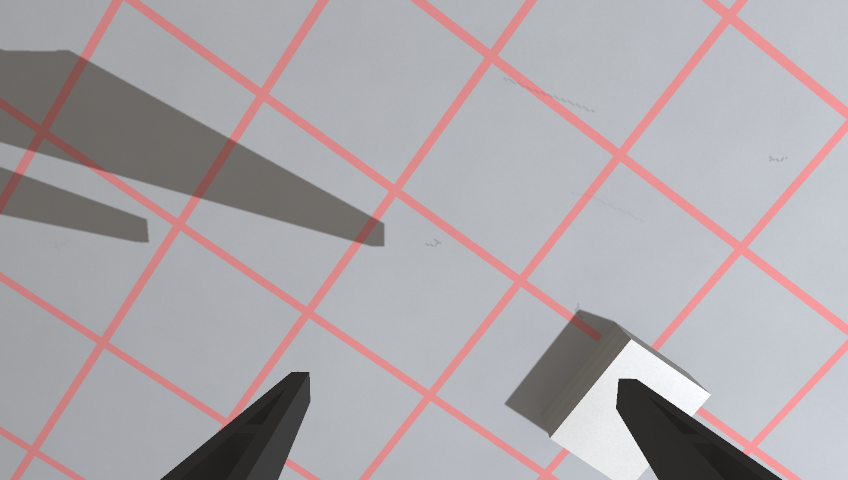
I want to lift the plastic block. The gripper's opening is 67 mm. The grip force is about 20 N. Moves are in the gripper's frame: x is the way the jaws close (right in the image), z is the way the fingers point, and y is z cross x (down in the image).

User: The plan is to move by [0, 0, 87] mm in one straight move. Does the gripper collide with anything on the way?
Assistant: Yes

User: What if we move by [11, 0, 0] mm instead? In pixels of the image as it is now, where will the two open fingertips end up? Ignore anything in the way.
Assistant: [359, 388] and [667, 394]

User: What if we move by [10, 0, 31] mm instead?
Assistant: [371, 335] and [616, 340]

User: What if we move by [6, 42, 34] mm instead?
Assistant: [358, 468] and [586, 473]

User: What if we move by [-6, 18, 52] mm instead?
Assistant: [328, 365] and [539, 369]

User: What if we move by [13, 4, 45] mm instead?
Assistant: [387, 333] and [610, 337]

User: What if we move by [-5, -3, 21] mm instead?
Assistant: [309, 338] and [572, 343]
